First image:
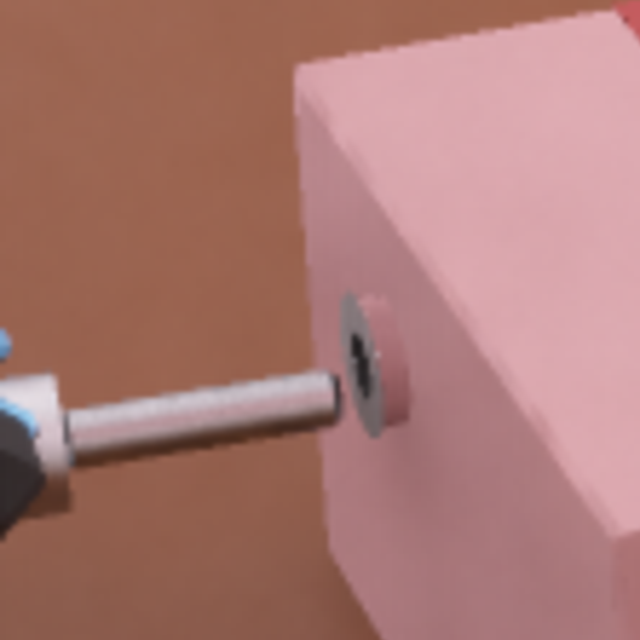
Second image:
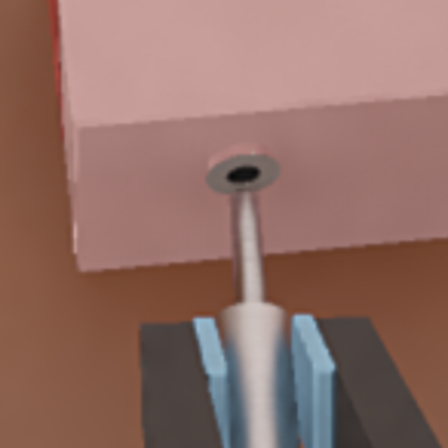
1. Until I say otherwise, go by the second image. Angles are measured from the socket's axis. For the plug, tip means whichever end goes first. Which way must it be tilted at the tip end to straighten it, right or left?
left
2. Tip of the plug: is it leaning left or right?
Right.
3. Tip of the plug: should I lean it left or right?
Left.
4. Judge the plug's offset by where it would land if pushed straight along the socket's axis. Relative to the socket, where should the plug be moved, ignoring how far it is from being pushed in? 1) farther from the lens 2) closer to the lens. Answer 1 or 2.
2
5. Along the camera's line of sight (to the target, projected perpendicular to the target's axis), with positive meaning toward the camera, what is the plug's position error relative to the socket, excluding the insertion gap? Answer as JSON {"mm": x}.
{"mm": -2.0}
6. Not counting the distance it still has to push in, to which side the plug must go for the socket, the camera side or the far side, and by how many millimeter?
To the camera side, 2.0 mm.
